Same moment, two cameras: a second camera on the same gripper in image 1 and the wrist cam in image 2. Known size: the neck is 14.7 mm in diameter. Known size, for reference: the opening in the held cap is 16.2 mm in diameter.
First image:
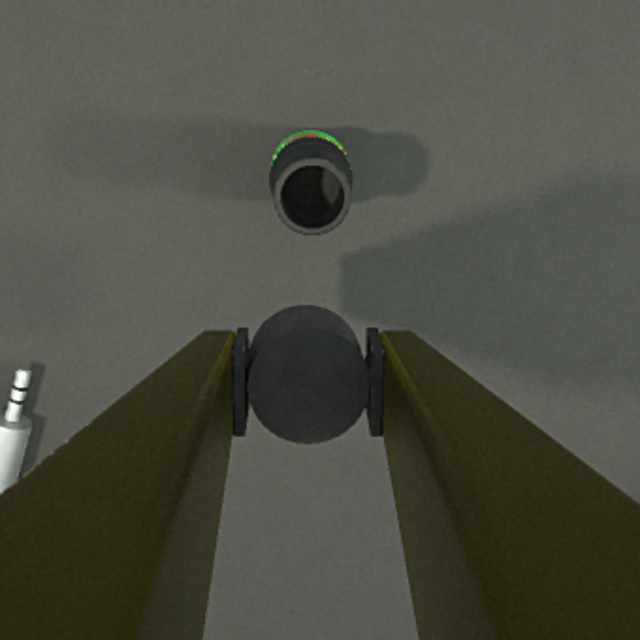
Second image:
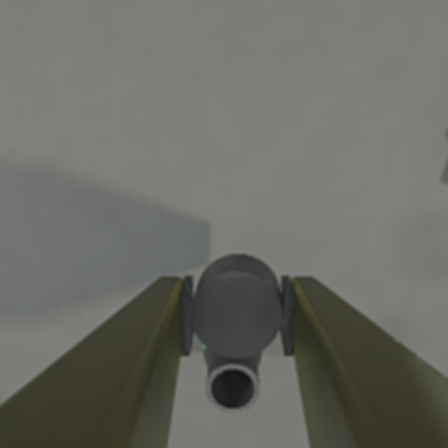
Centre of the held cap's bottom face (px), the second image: (238, 293)
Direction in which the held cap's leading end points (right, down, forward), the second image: [0.04, -0.26, 0.96]
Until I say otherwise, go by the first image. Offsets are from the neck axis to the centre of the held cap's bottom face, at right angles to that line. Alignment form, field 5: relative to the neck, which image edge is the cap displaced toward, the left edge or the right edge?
Left edge
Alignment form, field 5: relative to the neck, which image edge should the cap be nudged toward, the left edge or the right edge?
Right edge
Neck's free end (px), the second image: (232, 388)
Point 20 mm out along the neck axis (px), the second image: (232, 424)
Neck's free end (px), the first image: (312, 197)
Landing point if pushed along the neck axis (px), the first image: (304, 347)
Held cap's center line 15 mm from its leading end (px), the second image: (236, 314)
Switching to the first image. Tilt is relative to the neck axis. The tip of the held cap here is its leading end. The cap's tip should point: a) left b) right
b
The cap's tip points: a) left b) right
a
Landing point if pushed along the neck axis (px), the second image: (238, 285)
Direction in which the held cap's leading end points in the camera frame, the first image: [-0.04, -0.25, 0.97]
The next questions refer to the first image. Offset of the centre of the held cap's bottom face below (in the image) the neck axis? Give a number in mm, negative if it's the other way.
+29.4
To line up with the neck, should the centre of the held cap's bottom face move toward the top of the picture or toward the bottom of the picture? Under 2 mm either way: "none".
Up
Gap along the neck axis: 7.2 mm
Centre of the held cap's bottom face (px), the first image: (304, 358)
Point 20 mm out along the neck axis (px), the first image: (313, 215)
